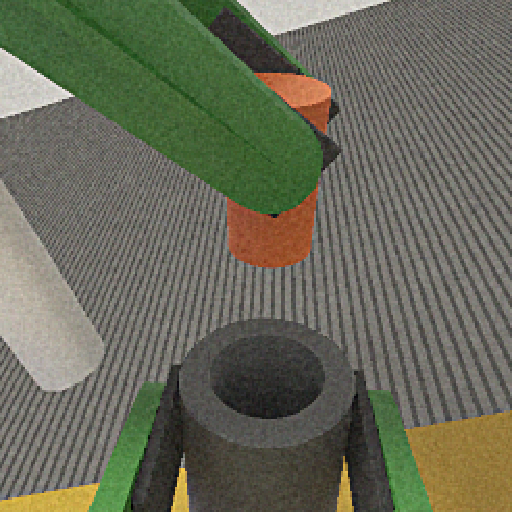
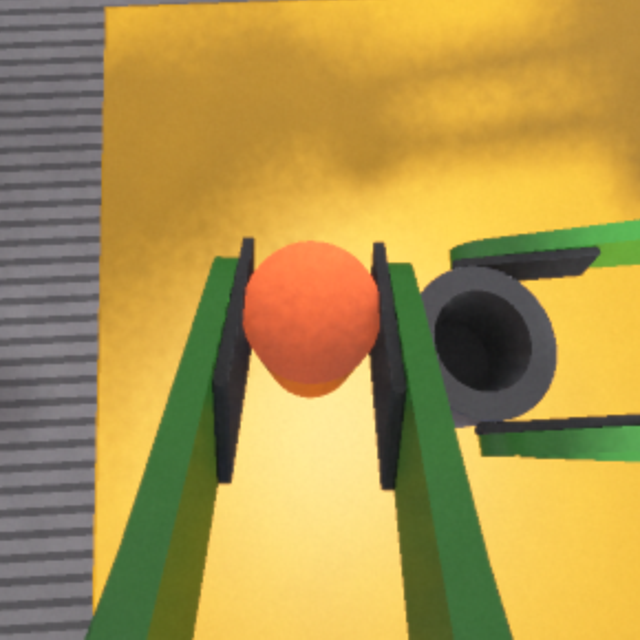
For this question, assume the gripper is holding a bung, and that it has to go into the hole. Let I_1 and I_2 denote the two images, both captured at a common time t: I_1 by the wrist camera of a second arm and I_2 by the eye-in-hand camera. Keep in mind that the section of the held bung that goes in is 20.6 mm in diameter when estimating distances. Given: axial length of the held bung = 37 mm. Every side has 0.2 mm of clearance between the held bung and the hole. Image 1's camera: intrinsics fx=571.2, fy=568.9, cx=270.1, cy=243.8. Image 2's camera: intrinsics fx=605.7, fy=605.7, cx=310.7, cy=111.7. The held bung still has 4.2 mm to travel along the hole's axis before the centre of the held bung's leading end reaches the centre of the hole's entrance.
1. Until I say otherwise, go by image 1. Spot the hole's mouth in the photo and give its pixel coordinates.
[267, 373]

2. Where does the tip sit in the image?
[269, 244]

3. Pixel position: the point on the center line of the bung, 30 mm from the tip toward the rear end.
[274, 122]

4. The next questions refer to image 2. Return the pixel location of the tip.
[310, 347]

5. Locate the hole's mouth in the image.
[482, 339]

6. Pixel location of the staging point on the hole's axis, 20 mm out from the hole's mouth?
[508, 321]

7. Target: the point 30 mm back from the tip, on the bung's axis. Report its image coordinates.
[311, 317]

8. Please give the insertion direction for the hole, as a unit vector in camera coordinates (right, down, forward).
[0.00, 0.49, 0.87]

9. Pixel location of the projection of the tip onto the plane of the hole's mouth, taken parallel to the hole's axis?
[310, 350]

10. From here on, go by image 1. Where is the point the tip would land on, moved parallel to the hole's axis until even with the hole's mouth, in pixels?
[269, 259]

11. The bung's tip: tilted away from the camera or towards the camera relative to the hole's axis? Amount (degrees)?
Away, 0.7°

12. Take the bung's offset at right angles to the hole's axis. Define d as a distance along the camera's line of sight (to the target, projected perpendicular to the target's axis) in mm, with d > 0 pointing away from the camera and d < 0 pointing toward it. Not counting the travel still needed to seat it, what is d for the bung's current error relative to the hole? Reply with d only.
37.6

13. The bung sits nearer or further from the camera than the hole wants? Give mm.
Further, 37.6 mm.
